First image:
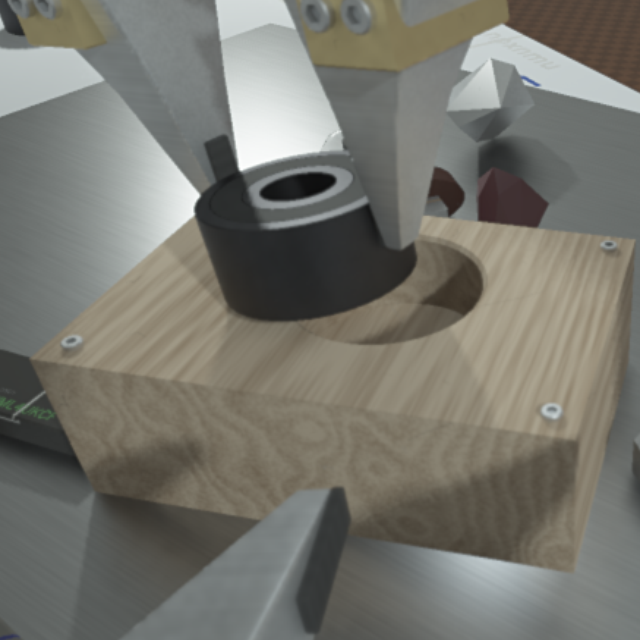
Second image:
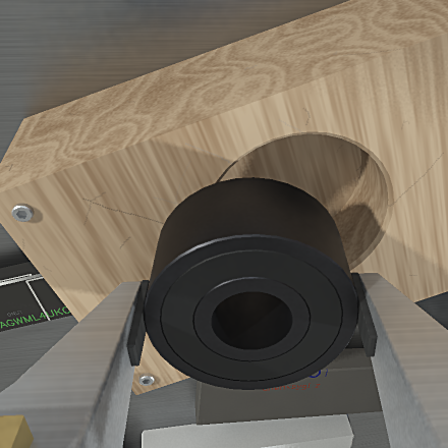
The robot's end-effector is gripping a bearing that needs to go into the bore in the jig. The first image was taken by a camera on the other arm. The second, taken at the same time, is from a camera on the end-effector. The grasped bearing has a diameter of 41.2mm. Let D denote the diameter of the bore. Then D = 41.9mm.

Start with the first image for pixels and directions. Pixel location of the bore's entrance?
(387, 284)
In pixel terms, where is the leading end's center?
(322, 272)
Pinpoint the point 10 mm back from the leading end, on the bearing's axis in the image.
(310, 229)
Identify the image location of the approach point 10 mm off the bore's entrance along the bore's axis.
(381, 244)
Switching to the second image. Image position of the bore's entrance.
(299, 220)
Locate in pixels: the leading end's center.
(249, 257)
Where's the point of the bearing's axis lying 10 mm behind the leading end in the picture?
(250, 287)
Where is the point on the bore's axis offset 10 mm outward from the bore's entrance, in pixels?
(310, 248)
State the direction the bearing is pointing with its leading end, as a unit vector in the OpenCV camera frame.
[-0.03, -0.54, 0.84]
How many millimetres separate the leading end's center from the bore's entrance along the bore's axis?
3 mm
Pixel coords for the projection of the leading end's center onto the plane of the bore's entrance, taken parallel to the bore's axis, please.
(247, 248)
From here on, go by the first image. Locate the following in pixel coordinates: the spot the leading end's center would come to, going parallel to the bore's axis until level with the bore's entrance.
(325, 283)
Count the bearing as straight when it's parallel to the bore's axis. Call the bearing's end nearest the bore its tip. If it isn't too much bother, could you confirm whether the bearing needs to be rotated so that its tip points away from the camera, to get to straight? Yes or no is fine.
Yes
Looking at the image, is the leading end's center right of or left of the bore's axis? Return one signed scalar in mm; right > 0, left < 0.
-13
